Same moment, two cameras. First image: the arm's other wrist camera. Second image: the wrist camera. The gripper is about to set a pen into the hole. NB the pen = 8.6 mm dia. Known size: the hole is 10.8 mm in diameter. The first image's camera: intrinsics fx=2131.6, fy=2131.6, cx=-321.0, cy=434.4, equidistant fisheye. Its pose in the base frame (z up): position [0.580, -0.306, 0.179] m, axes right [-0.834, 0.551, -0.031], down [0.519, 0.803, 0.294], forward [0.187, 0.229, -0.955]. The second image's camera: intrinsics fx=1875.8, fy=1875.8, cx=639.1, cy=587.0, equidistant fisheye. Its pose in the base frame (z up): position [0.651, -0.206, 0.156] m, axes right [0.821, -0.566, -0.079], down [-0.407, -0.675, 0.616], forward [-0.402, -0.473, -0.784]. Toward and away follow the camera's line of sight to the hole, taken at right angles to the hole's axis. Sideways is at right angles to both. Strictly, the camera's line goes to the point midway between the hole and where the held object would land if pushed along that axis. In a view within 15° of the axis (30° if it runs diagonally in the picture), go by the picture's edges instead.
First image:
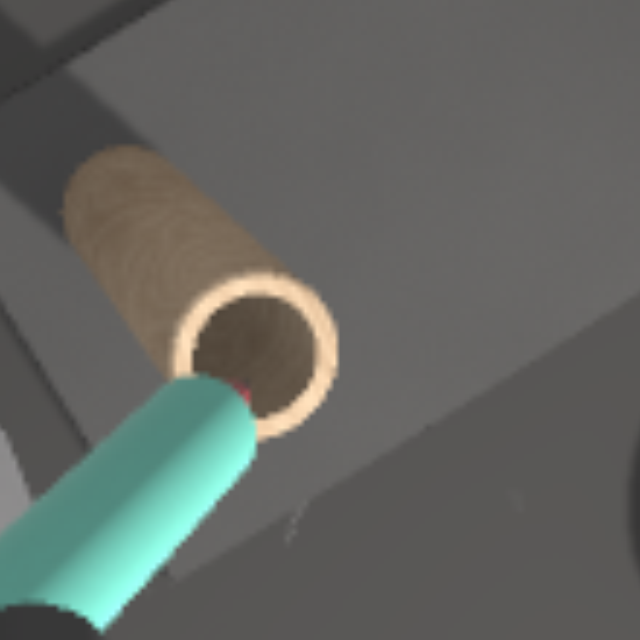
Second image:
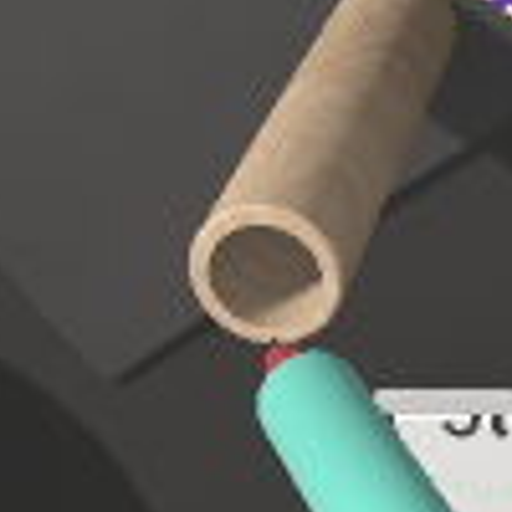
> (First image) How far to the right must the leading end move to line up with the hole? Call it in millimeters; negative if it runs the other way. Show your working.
Leading end at [245, 385], hole at [255, 357]
Gap along the axis ≈ 10.6 mm
Pushed straight in, it lands at [216, 350]
Its miss has a component of 39.0 px to the left
Scale that way ≈ 11.7 px/mm
Offset = 39.0 / 11.7 = 3.3 mm
Final answer: 3.3
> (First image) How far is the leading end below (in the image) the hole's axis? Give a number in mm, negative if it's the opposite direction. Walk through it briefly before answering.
Leading end at [245, 385], hole at [255, 357]
Gap along the axis ≈ 10.6 mm
Pushed straight in, it lands at [216, 350]
Its miss has a component of 6.6 px toward the top of the picture
Scale that way ≈ 11.77 px/mm
Offset = 6.6 / 11.77 = 0.6 mm
Final answer: -0.6
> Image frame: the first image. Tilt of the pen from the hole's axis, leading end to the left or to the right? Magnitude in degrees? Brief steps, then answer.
Leading end at [245, 385]
30 mm back along its center line: [114, 518]
If it were straight, that would be at [346, 512]
The difference has a component of 217.5 px to the left
At about 14.88 px/mm, that's 217.5 / 14.88 = 14.6 mm
Its rear end leans asin(14.6 / 30) = 29° that way, so its leading end points to the right
Final answer: right, 29°
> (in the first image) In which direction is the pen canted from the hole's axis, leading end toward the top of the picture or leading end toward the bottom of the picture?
up
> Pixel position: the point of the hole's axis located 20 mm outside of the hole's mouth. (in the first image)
[315, 427]
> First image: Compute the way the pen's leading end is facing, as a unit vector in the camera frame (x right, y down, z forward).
[0.51, -0.31, 0.80]
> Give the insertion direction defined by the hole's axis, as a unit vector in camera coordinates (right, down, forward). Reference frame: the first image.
[0.03, -0.29, 0.96]
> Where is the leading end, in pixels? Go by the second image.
[272, 343]
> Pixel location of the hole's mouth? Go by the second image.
[264, 277]
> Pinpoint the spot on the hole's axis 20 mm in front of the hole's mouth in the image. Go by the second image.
[205, 395]
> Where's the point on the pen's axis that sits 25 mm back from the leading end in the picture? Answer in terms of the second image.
[358, 476]
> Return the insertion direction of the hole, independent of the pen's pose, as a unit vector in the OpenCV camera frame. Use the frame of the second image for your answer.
[0.08, -0.62, 0.78]
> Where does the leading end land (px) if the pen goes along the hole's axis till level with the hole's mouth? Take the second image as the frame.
[301, 283]
